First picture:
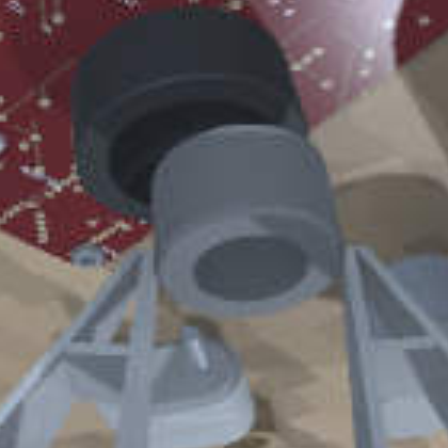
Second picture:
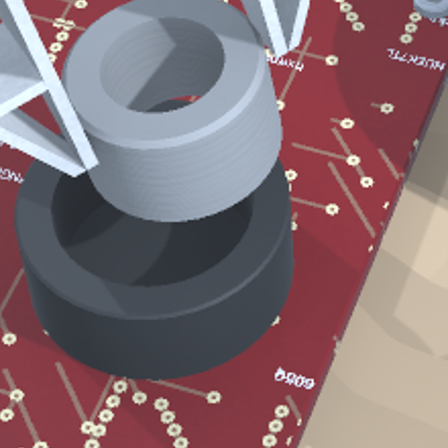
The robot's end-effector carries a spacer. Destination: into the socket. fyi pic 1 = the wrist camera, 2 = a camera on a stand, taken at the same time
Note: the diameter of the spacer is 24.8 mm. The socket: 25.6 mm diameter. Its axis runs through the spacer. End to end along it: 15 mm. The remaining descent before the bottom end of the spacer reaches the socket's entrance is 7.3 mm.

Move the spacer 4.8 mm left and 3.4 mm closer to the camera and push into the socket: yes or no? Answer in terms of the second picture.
No. Tilt the spacer's back end 6 degrees right, pivoting on its leading end. Then make that move, and guide it straight in.
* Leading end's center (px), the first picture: (240, 185)
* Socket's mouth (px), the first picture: (193, 158)
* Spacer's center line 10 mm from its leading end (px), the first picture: (247, 240)
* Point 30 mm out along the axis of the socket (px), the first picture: (226, 334)
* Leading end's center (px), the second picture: (184, 142)
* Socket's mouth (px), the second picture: (153, 203)
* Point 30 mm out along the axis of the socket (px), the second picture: (131, 49)
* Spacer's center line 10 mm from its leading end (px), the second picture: (169, 91)
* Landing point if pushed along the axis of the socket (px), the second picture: (188, 176)
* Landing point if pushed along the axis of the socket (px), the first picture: (231, 147)
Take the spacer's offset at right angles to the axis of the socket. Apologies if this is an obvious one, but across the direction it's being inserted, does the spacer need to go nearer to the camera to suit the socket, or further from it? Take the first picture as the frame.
further
